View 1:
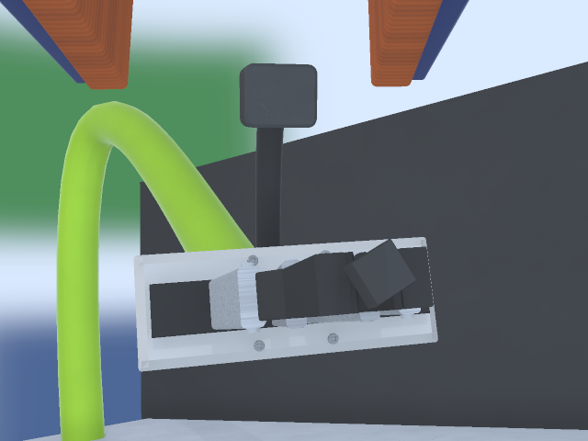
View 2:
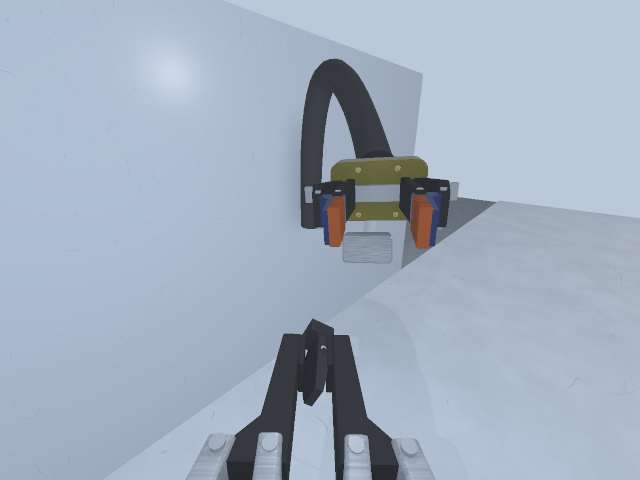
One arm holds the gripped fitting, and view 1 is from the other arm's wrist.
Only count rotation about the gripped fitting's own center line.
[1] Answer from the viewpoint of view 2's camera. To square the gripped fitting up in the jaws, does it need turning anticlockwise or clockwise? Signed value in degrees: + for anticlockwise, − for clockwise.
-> +26
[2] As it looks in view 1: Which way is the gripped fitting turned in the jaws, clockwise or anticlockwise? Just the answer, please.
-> Anticlockwise
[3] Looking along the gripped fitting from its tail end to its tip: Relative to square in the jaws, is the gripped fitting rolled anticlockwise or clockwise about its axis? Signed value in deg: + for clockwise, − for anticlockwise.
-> +26
